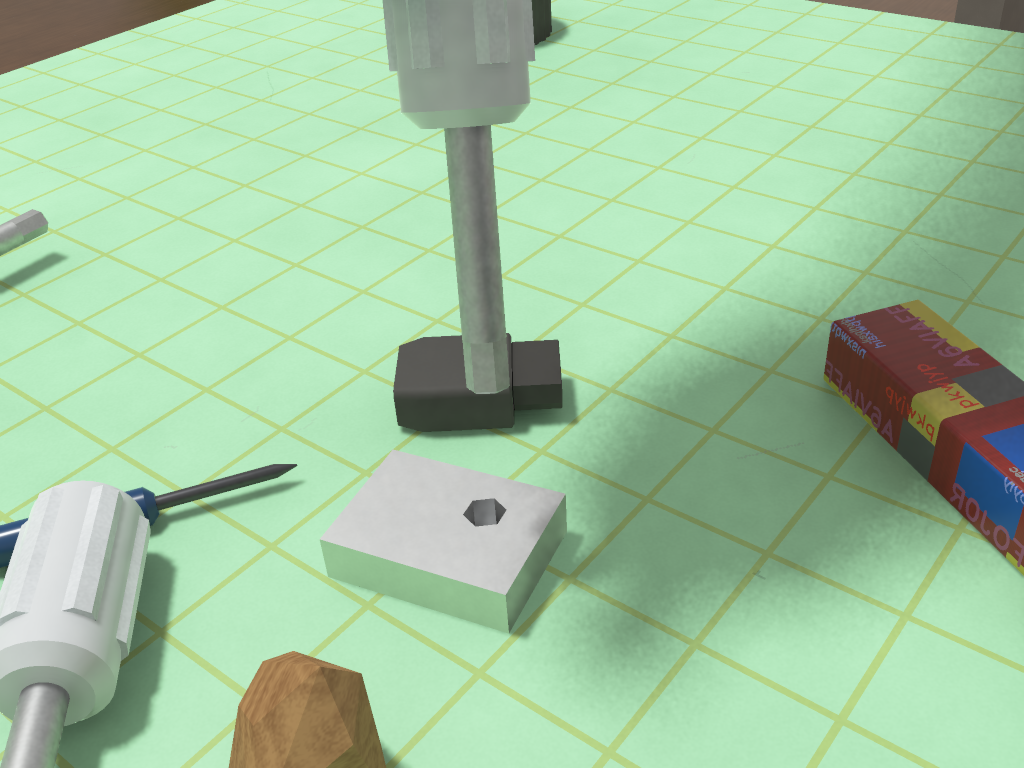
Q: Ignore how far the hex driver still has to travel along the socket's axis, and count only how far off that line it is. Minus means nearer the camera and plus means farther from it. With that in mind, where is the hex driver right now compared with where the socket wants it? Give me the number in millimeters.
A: -2 mm
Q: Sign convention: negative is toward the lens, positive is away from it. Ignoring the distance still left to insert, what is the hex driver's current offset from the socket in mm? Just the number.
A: -2
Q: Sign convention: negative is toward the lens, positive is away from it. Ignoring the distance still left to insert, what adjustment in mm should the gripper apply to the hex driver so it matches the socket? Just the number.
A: 2
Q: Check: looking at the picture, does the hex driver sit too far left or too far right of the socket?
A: Too far right
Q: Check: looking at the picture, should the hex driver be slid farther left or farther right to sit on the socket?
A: Farther left
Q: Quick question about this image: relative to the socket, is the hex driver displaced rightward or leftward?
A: It's displaced rightward.
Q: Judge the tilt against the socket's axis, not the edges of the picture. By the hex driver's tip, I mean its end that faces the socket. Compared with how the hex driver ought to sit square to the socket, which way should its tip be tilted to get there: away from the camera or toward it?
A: Away from the camera
